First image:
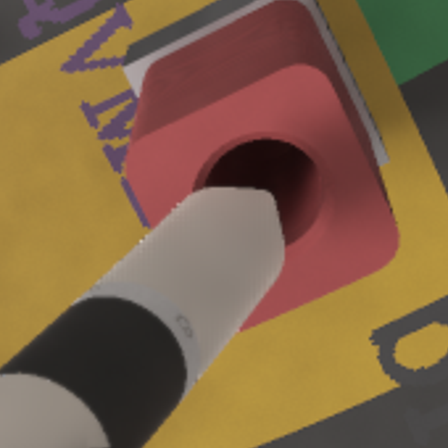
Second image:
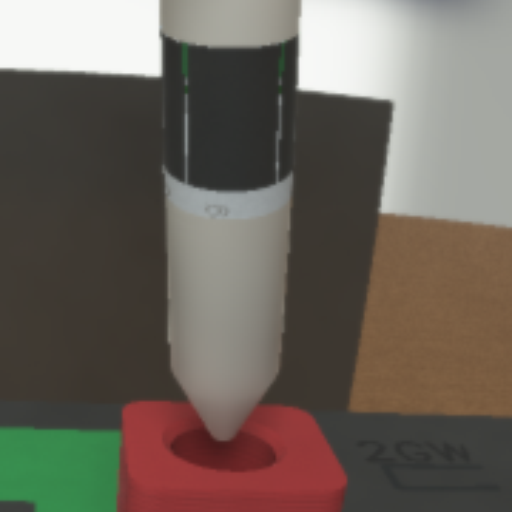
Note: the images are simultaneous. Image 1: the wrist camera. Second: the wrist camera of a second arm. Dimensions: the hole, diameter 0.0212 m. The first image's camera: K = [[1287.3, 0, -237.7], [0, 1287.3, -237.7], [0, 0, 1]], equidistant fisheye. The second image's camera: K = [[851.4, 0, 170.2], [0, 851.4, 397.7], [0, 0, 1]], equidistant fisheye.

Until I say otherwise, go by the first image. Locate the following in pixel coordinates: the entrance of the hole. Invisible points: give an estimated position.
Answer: [263, 200]
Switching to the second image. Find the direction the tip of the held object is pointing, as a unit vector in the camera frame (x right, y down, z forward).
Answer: [0.02, 0.74, 0.67]
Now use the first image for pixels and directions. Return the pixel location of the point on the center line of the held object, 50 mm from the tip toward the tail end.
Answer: [143, 335]
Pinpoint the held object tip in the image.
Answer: [261, 203]
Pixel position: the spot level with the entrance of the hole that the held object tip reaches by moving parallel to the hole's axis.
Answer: [261, 198]
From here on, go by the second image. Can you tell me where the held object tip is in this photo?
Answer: [223, 432]
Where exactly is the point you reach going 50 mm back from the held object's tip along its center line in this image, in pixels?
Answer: [228, 209]
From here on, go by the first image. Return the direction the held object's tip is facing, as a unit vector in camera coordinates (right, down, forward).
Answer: [0.64, -0.08, 0.77]
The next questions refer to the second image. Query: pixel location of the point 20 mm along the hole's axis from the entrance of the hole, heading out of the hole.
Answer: [235, 347]
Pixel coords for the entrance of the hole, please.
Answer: [224, 441]
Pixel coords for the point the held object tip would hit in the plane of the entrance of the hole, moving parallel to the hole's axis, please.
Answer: [222, 442]
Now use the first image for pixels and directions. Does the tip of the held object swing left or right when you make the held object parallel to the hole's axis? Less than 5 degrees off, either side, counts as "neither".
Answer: Left
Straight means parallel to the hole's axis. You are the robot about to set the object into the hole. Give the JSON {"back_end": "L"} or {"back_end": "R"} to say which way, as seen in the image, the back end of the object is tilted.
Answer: {"back_end": "L"}
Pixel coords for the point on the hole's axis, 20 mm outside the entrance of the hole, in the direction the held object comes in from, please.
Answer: [265, 246]
